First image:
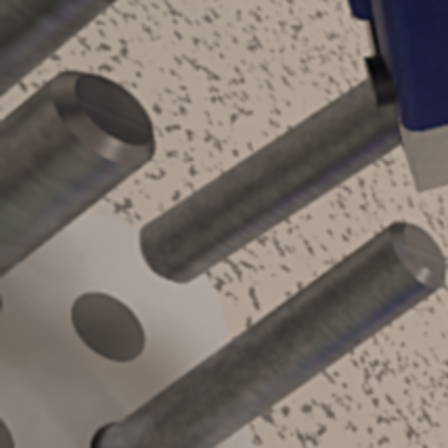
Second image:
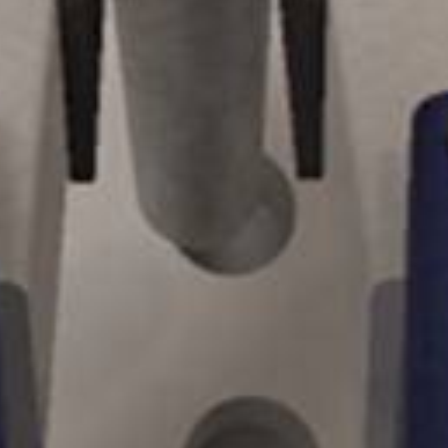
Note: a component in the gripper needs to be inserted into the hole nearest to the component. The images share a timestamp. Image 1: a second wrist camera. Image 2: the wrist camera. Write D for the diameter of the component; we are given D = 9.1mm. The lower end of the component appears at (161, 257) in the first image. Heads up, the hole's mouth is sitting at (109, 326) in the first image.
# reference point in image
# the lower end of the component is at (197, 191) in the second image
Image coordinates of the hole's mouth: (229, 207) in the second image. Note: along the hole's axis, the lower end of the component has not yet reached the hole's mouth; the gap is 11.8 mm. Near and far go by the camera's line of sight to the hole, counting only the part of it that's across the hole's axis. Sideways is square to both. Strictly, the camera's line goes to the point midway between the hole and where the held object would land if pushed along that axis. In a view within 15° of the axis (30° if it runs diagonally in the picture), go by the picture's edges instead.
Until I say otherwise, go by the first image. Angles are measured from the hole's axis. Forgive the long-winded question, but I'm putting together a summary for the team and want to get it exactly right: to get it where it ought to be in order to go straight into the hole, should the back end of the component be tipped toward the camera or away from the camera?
Toward
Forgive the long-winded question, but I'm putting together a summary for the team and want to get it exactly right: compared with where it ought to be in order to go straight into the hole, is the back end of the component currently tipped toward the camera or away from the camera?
Away
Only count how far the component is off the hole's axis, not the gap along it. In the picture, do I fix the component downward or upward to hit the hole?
Fix it downward in the picture.
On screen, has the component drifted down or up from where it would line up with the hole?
Up
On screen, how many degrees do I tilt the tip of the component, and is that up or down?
4°, down
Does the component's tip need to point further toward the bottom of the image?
Yes
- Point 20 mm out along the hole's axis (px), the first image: (221, 241)
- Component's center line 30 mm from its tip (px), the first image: (352, 132)
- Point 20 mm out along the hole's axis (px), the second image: (232, 135)
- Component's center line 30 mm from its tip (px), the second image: (192, 12)
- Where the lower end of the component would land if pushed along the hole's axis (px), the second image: (198, 229)
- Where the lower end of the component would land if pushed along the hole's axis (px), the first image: (95, 307)
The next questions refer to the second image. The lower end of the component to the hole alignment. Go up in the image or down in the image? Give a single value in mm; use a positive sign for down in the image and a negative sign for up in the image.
-1.7
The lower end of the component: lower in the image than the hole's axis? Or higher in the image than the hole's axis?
Lower
